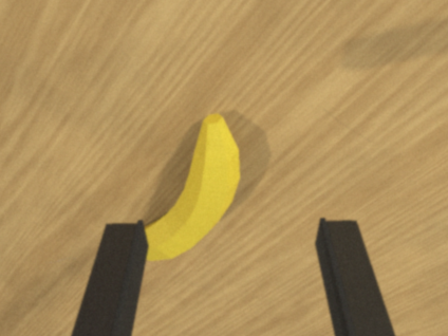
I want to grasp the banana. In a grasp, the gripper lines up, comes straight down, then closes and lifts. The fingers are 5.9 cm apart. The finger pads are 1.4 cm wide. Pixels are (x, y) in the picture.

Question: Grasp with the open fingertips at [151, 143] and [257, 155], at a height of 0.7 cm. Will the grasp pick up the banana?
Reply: Yes
